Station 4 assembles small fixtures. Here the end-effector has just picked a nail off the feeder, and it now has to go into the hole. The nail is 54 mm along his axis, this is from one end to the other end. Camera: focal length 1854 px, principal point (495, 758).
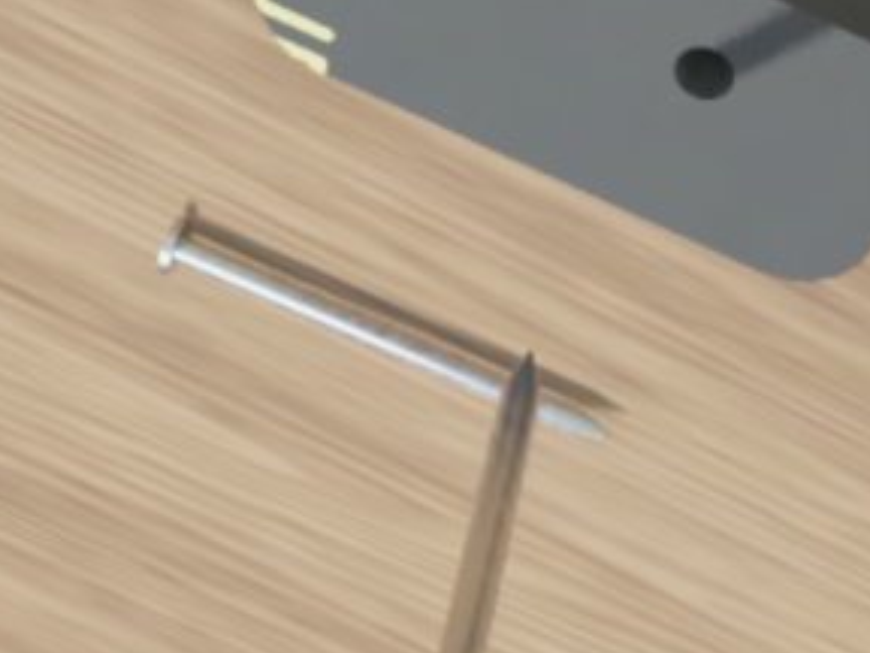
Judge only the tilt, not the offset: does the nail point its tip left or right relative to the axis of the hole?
left
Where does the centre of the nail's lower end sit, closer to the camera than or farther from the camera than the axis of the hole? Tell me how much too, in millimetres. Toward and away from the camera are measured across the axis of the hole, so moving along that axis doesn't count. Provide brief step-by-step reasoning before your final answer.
Tip at (530, 352), hole at (704, 73)
Gap along the axis ≈ 26.8 mm
Pushed straight in, it lands at (623, 124)
Its miss has a component of 77.3 px farther from the camera
Scale that way ≈ 10.16 px/mm
Offset = 77.3 / 10.16 = 7.6 mm
Answer: 7.6 mm farther
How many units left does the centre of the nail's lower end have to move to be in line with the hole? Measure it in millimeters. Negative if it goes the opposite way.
-4.5
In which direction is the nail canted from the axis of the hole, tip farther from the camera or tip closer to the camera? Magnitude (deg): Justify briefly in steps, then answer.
Tip at (530, 352)
20 mm back along its center line: (487, 542)
If it were straight, that would be at (447, 554)
The difference has a component of 22.5 px closer to the camera
At about 8.55 px/mm, that's 22.5 / 8.55 = 2.6 mm
Its tail end leans asin(2.6 / 20) = 7° that way, so its tip points farther from the camera
Answer: 7° farther
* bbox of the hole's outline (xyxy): [673, 46, 734, 99]
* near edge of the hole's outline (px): (714, 49)
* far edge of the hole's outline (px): (694, 97)
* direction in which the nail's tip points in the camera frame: [0.16, -0.78, 0.60]
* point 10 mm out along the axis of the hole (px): (672, 156)
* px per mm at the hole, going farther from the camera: 10.6
